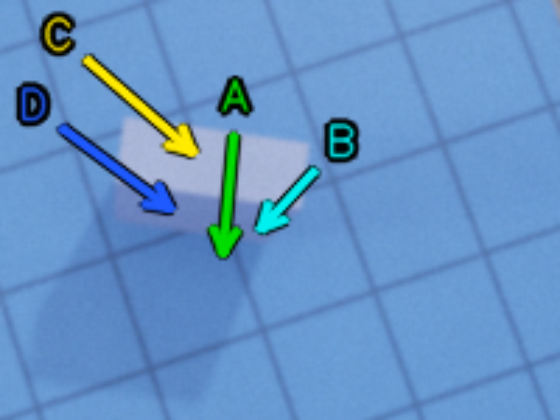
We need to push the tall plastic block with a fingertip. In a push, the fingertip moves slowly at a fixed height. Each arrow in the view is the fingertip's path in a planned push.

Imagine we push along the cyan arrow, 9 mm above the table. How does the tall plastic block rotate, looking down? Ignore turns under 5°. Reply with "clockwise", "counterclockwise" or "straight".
clockwise
